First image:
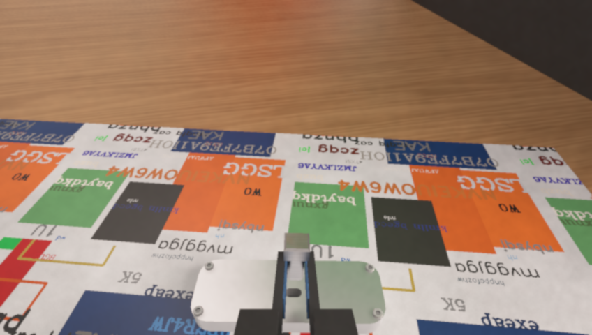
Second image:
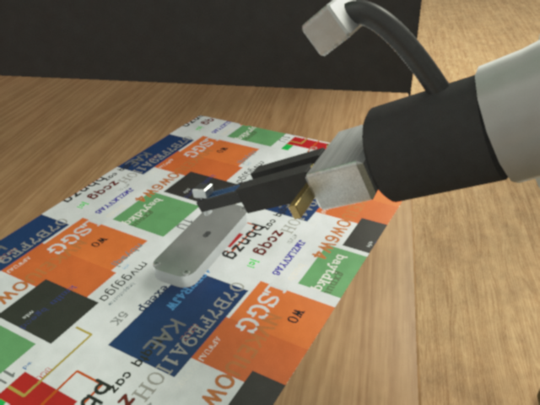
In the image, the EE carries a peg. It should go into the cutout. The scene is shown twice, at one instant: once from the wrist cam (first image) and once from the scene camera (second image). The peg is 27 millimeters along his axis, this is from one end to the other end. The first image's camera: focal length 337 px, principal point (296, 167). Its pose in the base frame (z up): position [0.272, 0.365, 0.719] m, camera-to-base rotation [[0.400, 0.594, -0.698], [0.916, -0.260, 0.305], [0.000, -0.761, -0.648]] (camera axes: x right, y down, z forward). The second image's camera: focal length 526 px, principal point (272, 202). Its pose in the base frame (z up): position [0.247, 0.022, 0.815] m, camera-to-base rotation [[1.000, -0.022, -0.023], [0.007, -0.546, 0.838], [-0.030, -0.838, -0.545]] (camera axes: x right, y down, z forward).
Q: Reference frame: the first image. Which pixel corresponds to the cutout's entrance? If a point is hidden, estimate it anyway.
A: (293, 292)
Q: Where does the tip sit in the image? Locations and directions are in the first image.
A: (295, 276)
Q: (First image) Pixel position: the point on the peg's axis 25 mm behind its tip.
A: (296, 243)
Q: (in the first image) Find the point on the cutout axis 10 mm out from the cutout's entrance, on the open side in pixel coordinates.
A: (293, 283)
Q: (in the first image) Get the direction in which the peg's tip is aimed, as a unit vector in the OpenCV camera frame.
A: [-0.04, 0.84, 0.53]
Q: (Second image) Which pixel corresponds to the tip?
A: (208, 213)
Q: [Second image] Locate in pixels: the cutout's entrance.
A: (206, 234)
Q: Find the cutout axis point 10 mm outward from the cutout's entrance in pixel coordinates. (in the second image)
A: (205, 225)
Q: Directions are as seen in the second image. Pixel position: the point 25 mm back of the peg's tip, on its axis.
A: (202, 188)
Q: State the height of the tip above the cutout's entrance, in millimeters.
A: 23.0 mm
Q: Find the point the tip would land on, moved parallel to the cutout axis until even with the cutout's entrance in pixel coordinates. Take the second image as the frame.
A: (210, 234)
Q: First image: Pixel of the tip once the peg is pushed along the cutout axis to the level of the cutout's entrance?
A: (295, 298)
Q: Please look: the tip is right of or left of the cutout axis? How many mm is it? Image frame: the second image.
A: right, 3.5 mm
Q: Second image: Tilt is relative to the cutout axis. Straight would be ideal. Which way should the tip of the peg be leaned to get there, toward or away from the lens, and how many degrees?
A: Away from the lens, 6°
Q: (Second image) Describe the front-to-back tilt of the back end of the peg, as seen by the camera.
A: Leaning away from the camera
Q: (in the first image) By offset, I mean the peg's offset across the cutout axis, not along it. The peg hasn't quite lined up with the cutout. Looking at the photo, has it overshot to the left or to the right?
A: It has overshot to the right.
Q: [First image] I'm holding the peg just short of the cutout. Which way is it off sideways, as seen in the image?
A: Right.
